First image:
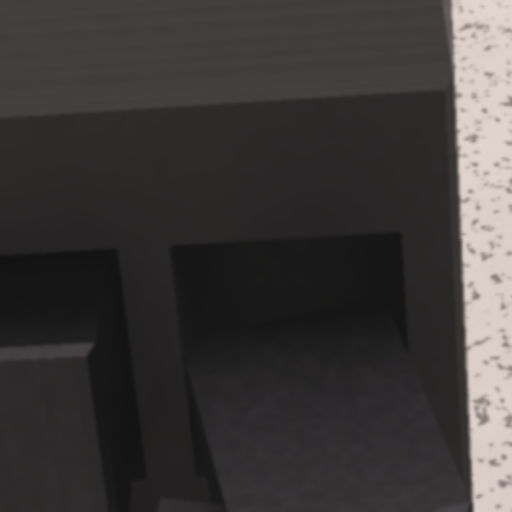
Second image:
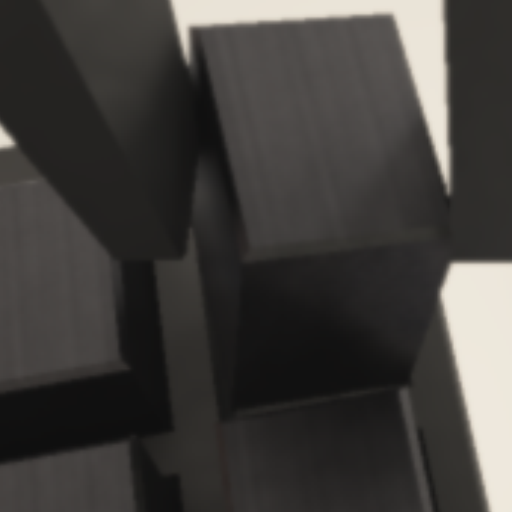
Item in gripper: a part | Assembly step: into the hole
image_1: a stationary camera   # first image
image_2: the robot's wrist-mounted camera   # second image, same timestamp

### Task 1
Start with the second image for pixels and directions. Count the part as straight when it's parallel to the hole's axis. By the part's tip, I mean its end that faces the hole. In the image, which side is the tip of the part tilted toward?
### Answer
Left
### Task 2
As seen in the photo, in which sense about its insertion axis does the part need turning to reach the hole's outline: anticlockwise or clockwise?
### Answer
clockwise
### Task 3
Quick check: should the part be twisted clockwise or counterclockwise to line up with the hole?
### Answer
clockwise
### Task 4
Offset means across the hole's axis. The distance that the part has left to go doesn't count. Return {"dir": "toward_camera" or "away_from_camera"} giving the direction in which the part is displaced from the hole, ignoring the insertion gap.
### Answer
{"dir": "toward_camera"}
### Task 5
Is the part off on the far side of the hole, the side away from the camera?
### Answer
No
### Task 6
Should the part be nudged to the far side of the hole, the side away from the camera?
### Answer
Yes
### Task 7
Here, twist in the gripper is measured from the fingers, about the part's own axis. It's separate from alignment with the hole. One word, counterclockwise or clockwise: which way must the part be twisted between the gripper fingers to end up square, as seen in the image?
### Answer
clockwise
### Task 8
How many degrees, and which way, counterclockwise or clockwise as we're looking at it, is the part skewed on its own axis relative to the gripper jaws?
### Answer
16 degrees counterclockwise
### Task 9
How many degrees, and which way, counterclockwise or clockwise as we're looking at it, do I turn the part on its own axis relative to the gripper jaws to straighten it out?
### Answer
16 degrees clockwise
